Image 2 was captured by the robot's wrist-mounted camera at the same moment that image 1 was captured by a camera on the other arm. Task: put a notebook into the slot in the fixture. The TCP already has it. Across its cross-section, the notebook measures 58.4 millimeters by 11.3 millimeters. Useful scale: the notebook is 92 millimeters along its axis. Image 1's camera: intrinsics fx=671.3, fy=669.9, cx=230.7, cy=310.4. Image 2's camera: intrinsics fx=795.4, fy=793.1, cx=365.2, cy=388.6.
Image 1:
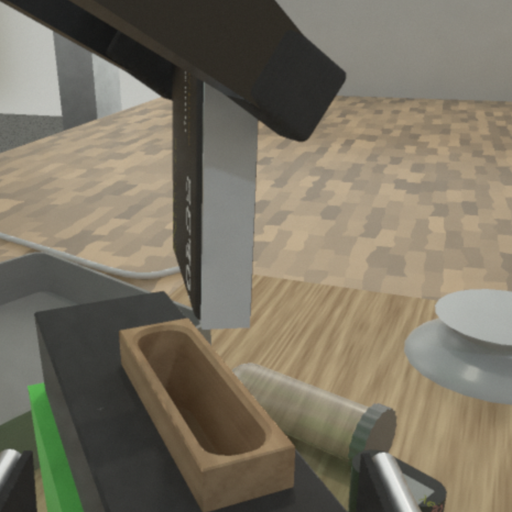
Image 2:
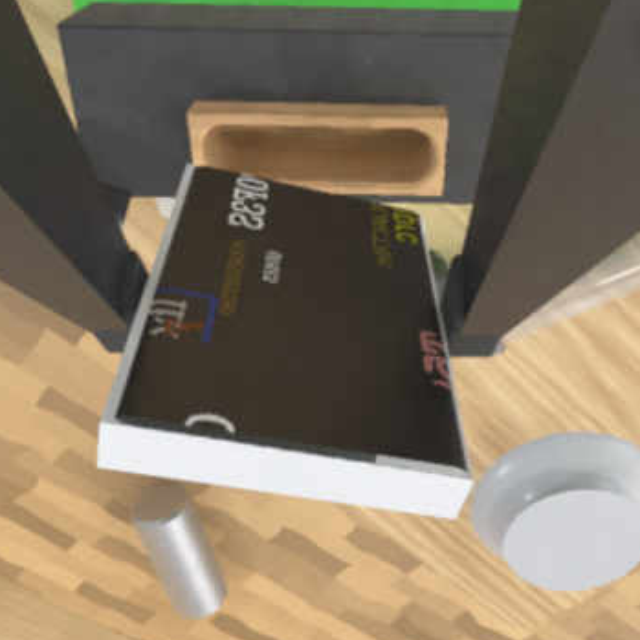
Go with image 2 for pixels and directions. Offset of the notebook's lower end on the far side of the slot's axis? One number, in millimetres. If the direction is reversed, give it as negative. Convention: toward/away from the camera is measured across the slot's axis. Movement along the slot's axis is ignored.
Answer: +3.6
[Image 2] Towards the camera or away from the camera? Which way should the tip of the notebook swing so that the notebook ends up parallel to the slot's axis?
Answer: away
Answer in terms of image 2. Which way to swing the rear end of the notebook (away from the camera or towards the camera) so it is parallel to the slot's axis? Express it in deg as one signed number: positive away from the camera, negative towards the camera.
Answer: -2.6
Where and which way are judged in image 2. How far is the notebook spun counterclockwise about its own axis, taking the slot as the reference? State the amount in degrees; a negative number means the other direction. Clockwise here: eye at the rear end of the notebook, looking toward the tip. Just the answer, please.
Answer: -13.3
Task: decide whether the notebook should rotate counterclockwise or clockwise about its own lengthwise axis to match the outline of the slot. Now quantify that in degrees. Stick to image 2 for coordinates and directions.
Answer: 13.3 deg counterclockwise
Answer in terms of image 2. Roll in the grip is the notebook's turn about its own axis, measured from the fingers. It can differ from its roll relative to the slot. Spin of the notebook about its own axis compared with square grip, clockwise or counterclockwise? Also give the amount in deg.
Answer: 13.1 deg clockwise
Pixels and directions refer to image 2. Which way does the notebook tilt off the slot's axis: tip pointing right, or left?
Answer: left
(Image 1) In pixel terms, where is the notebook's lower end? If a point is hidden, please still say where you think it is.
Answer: [206, 281]
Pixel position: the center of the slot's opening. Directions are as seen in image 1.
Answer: [193, 379]
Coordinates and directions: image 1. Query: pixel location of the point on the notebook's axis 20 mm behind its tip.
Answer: [207, 195]
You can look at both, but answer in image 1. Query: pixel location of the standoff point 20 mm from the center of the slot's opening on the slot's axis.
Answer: [191, 306]
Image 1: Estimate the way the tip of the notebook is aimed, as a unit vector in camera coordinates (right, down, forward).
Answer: [-0.03, 0.93, 0.36]
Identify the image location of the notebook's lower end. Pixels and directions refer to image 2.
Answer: [305, 207]
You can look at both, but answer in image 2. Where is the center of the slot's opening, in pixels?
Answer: [317, 155]
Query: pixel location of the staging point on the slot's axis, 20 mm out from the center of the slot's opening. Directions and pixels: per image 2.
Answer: [312, 183]
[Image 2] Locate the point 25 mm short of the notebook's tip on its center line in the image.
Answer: [303, 258]
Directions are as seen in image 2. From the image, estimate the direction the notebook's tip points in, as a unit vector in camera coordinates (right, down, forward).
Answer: [-0.03, -0.63, 0.77]
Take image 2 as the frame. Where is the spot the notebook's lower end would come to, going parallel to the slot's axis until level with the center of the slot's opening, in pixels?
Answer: [314, 168]
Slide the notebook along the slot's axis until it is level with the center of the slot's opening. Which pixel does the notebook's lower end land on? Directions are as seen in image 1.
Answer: [208, 378]
